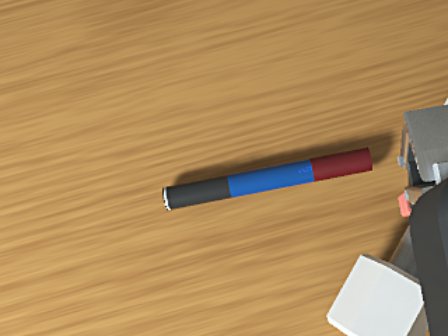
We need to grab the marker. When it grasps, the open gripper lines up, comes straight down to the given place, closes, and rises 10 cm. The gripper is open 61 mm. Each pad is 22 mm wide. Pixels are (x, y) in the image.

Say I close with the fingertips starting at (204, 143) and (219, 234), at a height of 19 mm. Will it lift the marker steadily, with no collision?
No.
